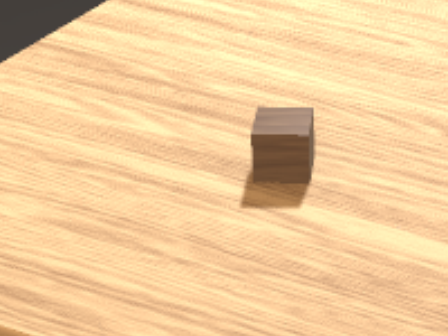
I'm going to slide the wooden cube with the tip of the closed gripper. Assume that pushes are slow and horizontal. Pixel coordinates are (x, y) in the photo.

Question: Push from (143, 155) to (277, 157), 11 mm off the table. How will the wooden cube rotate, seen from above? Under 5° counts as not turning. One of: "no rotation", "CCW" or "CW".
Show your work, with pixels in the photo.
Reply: In the photo, it goes mostly right.
The center of mass is at (283, 144).
The push's line passes below the center of mass.
Pushing right, below the center of mass, turns it counterclockwise.
Answer: CCW
